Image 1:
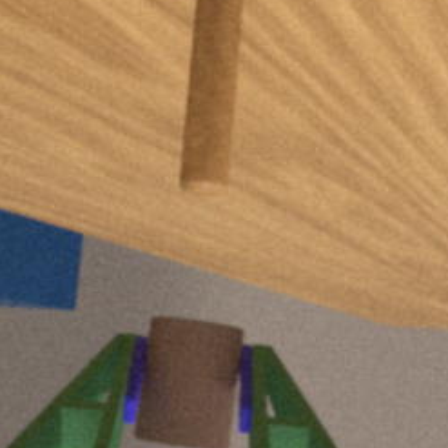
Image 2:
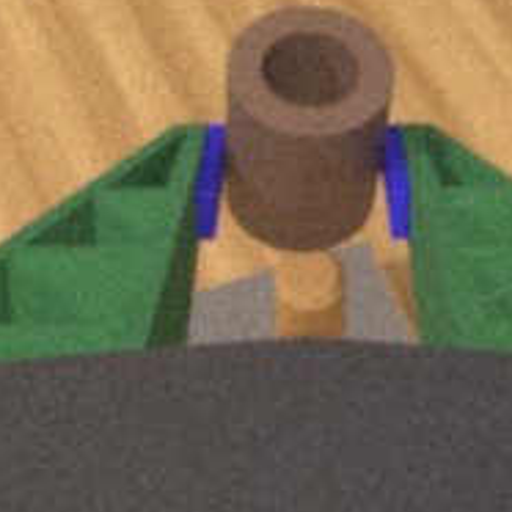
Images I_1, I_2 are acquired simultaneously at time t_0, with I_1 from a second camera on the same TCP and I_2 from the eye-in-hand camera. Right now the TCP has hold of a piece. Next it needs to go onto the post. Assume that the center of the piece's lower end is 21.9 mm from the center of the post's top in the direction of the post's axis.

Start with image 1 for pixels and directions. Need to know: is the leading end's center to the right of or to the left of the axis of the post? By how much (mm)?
Right, 1.0 mm

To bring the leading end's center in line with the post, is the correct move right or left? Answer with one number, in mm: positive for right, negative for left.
-1.0

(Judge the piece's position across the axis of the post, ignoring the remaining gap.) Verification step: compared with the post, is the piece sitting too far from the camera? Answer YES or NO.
NO

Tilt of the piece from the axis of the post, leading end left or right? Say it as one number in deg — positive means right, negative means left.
3

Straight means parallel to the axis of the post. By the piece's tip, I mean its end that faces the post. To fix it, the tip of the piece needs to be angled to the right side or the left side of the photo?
It needs to be angled to the left side.
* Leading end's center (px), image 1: [198, 322]
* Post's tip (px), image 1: [202, 193]
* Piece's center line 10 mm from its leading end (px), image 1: [189, 385]
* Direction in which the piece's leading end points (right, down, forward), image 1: [0.13, -0.97, 0.18]
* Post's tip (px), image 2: [310, 273]
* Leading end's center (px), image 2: [300, 190]
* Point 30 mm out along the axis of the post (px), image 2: [311, 108]
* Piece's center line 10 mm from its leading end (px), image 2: [305, 129]
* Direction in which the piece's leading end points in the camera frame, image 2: [-0.05, 0.63, 0.77]
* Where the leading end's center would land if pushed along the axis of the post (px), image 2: [300, 303]
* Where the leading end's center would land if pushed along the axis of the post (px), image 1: [209, 189]
